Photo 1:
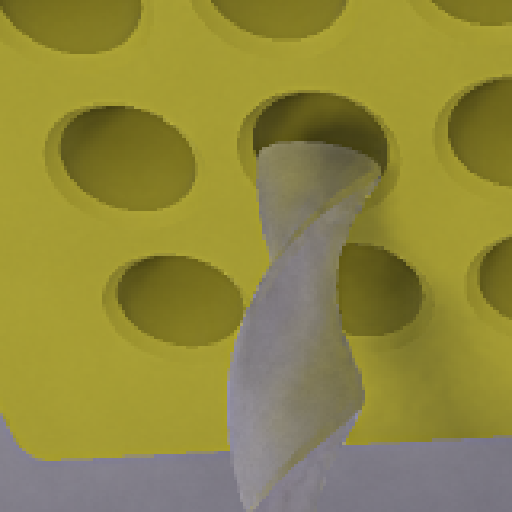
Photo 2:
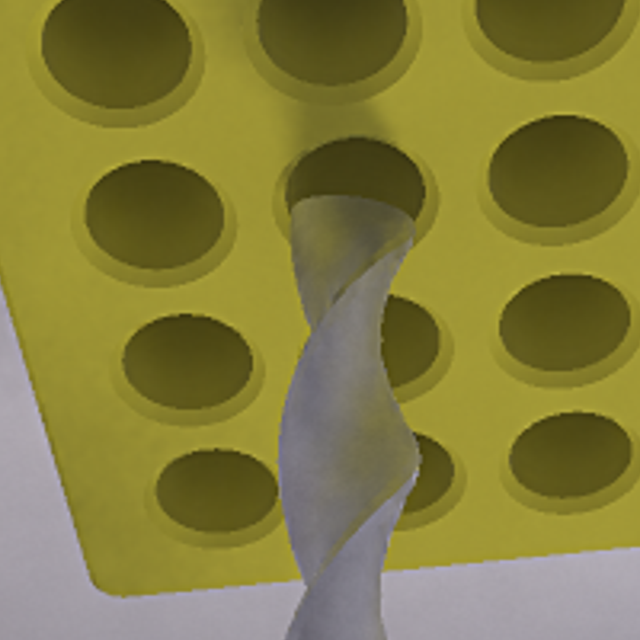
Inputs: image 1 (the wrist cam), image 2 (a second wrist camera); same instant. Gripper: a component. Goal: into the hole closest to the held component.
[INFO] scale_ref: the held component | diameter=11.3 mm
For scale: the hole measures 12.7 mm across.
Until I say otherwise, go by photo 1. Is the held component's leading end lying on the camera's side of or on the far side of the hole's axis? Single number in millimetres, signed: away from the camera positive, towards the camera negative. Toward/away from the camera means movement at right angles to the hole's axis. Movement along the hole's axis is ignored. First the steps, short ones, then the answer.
Photo 1: leading end at (319, 164), hole at (319, 155)
Photo 2: leading end at (353, 218), hole at (355, 202)
Let g be the gap along the axis, d the offset away from photo 1's camera, and s the offset to the right in photo 1
s ≈ 0.2 mm
In photo 1 it looks 0.7 mm out along the axis: 0.65 g + 0.76 d = 0.7
In photo 2 it looks 1.4 mm out along the axis: 0.62 g - 0.75 d - 0.22 s = 1.4
Solving: g = 1.7 mm, d = -0.5 mm
Answer: -0.5

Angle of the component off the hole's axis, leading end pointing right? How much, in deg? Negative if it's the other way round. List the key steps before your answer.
Leading end at (319, 164)
30 mm back along its center line: (295, 404)
If it were straight, that would be at (277, 403)
The difference has a component of 17.2 px right
At about 12.41 px/mm, that's 17.2 / 12.41 = 1.4 mm
Its back end leans asin(1.4 / 30) = 3° that way, so its leading end points left
Answer: -3
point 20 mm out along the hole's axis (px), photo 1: (292, 307)
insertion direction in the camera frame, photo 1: [0.02, -0.77, 0.63]
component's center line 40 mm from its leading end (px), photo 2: (347, 554)
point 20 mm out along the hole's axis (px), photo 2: (365, 353)
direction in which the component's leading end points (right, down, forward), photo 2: [0.01, -0.69, 0.73]
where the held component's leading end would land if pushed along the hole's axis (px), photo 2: (352, 207)
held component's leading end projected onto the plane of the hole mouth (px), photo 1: (321, 151)

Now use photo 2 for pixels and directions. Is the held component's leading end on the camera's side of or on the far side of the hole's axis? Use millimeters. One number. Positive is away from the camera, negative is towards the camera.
+0.4
